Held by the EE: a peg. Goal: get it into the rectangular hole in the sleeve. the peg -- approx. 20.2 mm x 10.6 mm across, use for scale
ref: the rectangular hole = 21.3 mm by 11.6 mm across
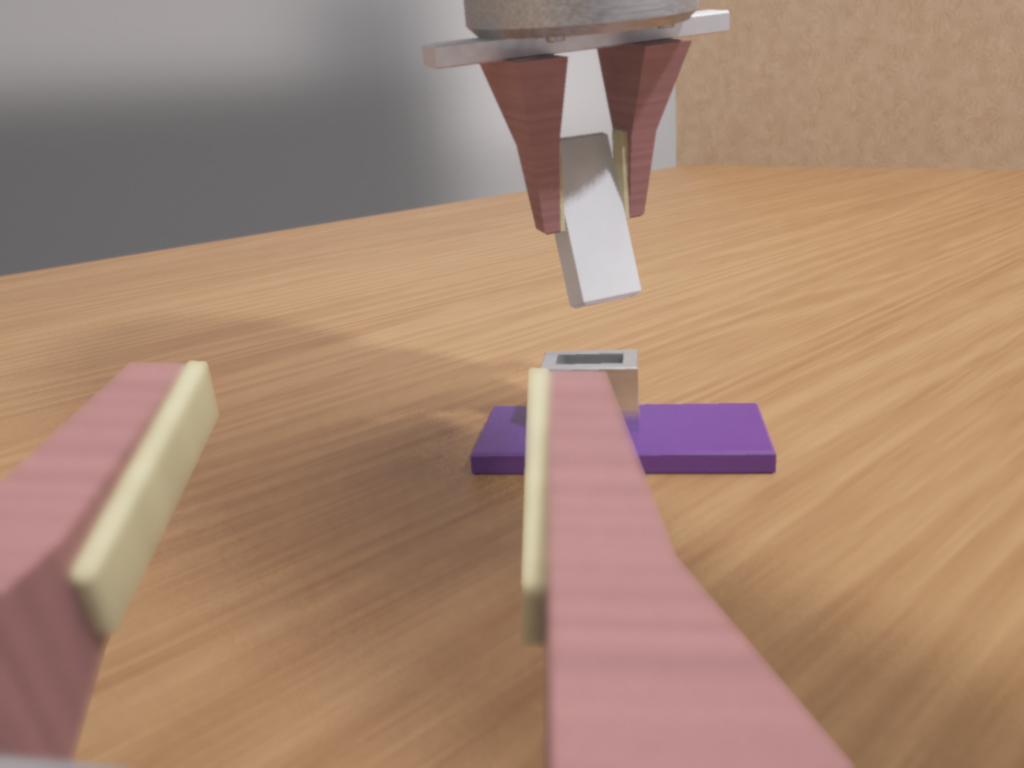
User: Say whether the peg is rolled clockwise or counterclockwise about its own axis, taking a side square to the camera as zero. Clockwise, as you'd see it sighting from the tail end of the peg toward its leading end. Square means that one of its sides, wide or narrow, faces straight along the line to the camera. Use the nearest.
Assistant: Counterclockwise

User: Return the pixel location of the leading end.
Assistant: (606, 301)

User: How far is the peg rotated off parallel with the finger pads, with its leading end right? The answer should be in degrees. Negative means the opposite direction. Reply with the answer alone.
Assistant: -1

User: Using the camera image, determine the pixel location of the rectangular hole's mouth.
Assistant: (589, 358)

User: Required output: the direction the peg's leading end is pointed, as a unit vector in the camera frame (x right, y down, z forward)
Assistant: [0.22, 0.98, 0.03]

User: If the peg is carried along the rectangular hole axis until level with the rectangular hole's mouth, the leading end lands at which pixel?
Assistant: (607, 357)

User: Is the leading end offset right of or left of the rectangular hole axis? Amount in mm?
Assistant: Right, 5.8 mm

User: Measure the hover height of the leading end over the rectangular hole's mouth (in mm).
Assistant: 18.1 mm

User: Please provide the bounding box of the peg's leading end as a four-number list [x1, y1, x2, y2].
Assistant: [575, 294, 637, 308]

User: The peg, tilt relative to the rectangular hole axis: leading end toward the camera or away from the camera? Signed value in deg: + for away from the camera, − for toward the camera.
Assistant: -14

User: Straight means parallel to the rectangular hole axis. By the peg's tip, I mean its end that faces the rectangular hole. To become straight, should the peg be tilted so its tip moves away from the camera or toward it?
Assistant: It should be tilted so its tip moves away from the camera.

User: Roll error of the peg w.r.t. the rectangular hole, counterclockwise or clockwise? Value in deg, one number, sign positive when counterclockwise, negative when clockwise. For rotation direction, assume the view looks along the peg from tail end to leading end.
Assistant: 30

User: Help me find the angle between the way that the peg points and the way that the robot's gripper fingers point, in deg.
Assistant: 24 deg

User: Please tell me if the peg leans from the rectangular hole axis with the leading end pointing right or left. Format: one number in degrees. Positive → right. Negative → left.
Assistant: 10

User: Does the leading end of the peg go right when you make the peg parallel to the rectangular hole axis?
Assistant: No
